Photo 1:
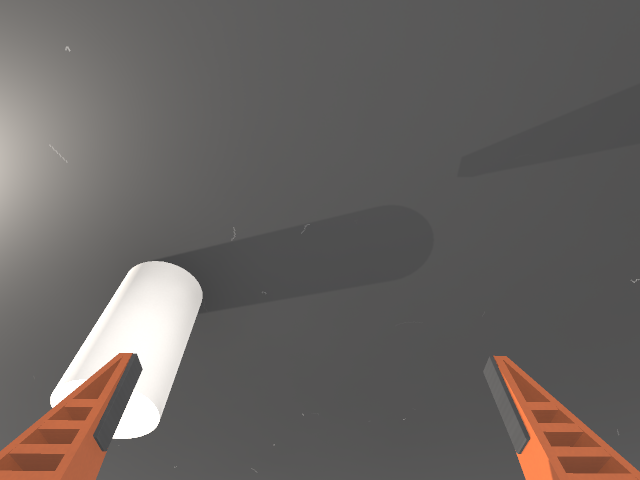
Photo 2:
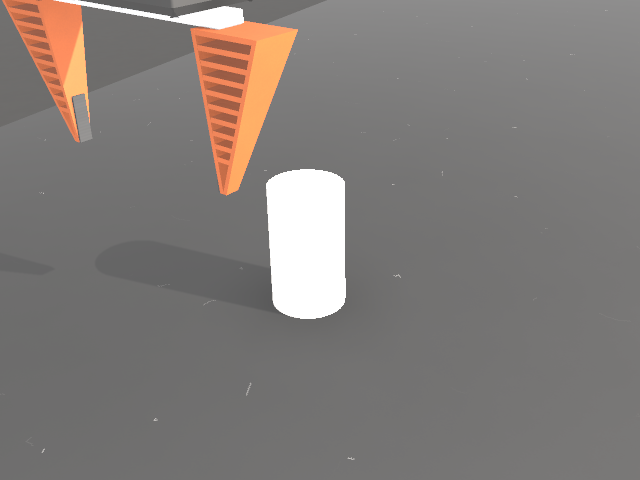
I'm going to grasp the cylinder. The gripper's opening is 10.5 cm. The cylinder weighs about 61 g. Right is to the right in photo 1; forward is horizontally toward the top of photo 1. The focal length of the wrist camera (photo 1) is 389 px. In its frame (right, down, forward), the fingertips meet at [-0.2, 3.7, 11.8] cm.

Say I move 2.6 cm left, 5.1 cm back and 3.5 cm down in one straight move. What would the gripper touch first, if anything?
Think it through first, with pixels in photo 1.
Path of the gripper's tip: [313, 362] to [258, 371]
Height above the table: 6.6 cm to 3.1 cm
After 1.6 cm, a finger hits the cylinder at [116, 383].
Answer: The cylinder
